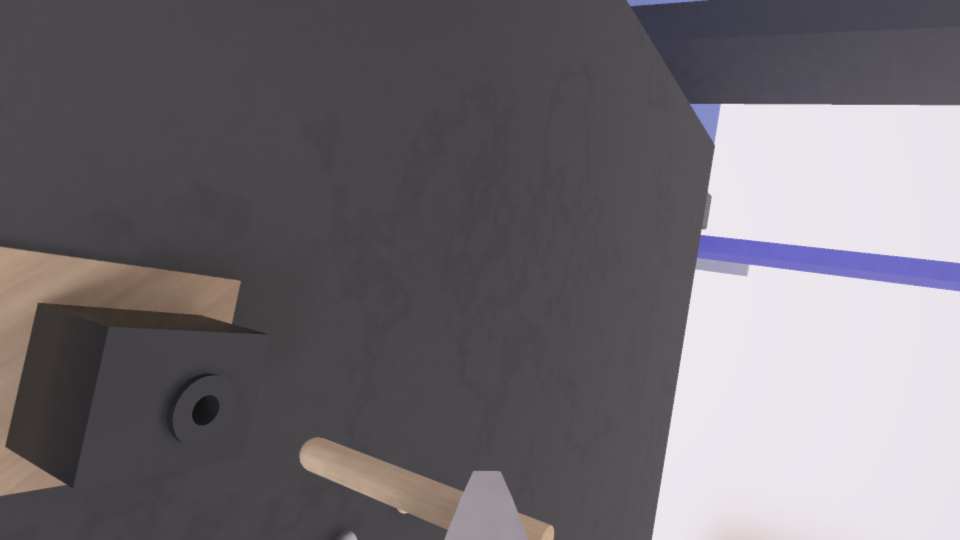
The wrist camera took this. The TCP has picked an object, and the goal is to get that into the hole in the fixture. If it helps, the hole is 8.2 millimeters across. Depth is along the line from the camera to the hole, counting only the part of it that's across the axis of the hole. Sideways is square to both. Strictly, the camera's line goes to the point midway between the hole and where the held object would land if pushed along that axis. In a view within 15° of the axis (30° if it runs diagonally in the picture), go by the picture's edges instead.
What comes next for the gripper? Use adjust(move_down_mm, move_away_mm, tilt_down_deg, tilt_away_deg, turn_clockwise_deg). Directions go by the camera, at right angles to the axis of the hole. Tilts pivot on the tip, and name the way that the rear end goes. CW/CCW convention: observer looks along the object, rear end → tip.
adjust(0.1, -0.1, 0, 0, 0)
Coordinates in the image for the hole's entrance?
(206, 410)
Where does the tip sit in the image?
(305, 449)
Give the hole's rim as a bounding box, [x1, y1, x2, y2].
[192, 395, 219, 425]
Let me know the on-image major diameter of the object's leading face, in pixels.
16 px
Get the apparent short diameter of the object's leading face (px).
10 px
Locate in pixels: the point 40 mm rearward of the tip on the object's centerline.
(445, 506)
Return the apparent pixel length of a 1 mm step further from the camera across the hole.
3.0
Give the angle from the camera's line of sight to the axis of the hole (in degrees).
41 degrees
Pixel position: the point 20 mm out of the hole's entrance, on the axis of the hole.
(256, 430)
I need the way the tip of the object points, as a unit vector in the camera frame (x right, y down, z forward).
[-0.86, -0.14, 0.49]
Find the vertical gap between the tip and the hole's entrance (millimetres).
36.8 mm
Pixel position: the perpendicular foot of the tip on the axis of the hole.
(304, 450)
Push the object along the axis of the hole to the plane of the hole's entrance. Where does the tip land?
(206, 410)
